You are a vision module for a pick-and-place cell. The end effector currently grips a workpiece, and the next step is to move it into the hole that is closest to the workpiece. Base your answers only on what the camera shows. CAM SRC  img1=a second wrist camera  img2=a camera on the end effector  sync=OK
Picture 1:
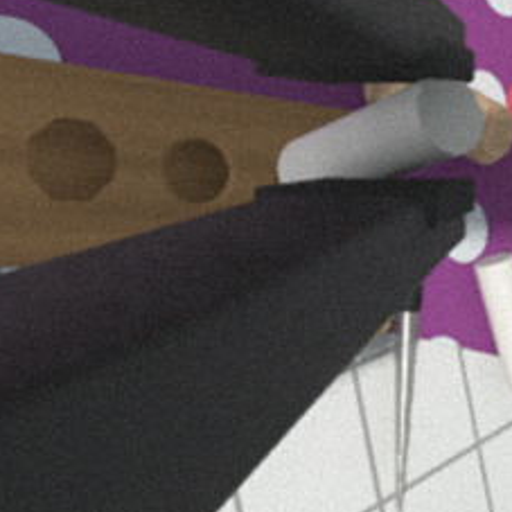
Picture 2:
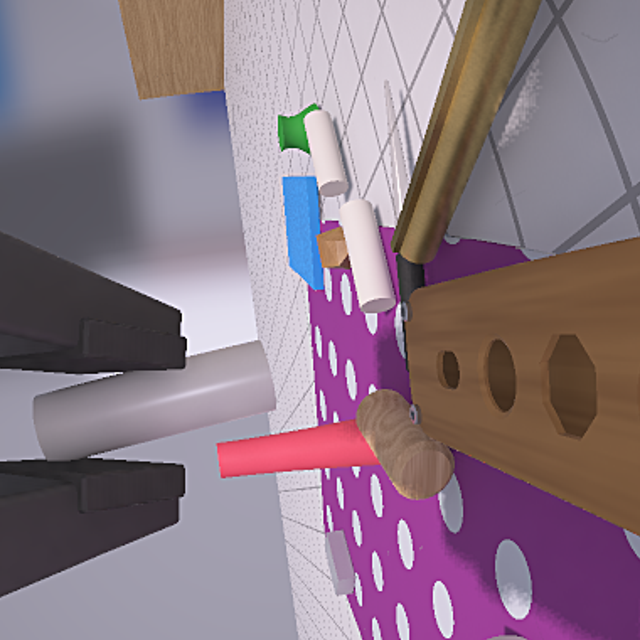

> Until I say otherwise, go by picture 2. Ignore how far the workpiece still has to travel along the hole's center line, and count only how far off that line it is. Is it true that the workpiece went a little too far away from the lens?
No
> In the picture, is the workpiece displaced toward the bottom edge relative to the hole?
No
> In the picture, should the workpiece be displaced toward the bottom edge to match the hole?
Yes
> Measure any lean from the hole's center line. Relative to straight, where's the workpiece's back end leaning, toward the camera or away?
It's leaning toward the camera.
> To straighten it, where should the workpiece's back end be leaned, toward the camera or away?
It should be leaned away from the camera.
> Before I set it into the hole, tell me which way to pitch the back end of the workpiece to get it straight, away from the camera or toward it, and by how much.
Away from the camera by 2°
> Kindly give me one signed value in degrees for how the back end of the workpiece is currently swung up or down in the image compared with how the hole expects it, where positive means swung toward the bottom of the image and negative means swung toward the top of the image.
+7°
